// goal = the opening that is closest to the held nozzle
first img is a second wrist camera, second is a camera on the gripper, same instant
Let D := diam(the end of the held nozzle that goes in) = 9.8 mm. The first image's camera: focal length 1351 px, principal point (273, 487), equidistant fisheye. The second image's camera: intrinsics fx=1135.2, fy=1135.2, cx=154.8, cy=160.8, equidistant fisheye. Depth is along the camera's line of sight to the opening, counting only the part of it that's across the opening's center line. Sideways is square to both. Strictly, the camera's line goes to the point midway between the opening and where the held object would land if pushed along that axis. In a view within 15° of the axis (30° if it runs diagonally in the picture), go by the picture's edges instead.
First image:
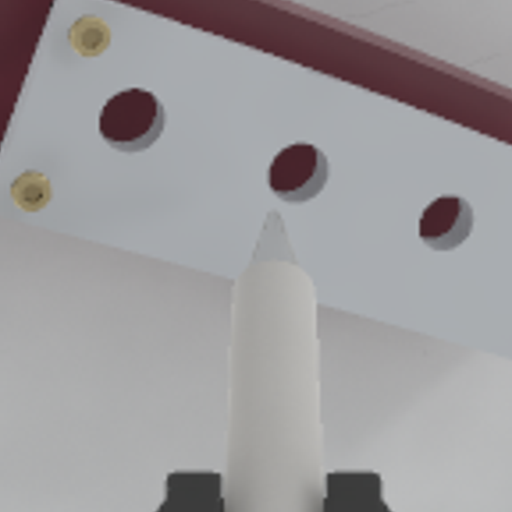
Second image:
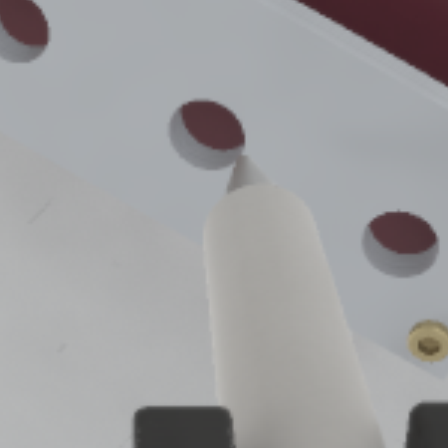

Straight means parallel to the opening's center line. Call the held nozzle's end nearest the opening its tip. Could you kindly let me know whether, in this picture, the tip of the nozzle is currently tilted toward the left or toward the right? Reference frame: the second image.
The tip is tilted toward the left.

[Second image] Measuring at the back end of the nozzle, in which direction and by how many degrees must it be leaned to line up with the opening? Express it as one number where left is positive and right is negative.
+12°

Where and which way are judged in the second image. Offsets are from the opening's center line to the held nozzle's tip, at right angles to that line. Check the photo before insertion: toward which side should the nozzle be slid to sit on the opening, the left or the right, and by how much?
The left, 6 mm

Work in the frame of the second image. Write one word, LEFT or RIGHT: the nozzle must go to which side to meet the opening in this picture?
LEFT

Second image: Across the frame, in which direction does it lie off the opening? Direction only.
right

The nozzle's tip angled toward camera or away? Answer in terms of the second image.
away

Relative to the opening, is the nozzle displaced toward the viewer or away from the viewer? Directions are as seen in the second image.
Toward the viewer
